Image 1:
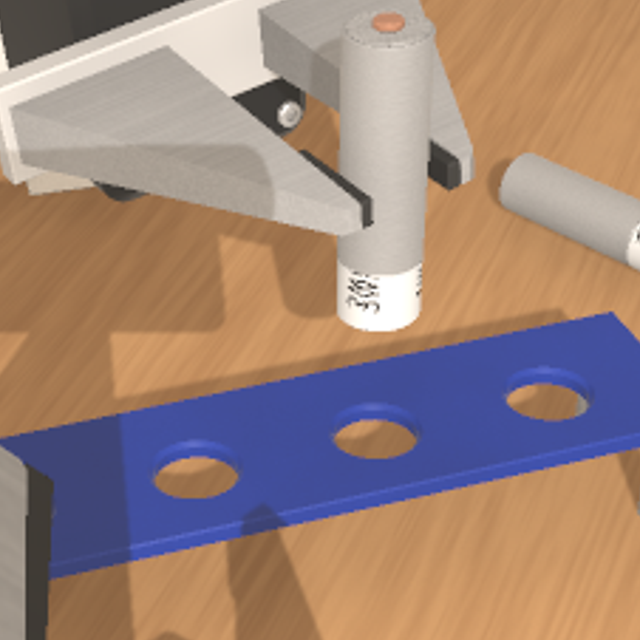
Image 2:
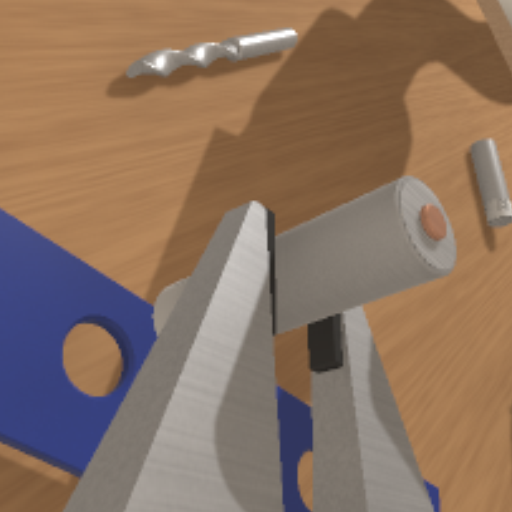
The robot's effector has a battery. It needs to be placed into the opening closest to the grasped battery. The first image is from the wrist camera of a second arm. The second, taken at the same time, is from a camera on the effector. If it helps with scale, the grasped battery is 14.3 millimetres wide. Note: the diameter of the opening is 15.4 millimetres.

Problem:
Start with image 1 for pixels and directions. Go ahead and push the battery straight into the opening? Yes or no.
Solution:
Yes. It's lined up and straight, so push it straight in.
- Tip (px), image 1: (378, 310)
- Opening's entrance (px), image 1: (375, 430)
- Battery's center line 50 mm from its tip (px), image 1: (388, 26)
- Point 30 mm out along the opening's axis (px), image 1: (380, 287)
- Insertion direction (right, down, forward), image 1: [0.04, 0.74, 0.67]
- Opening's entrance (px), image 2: (99, 356)
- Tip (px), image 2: (184, 323)
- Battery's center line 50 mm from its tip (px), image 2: (429, 224)
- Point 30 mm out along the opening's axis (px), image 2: (199, 315)
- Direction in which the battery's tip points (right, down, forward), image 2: [-0.72, 0.35, 0.60]
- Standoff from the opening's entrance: 0.0254 m
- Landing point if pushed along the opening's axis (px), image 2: (100, 357)
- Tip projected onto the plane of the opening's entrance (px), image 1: (373, 430)
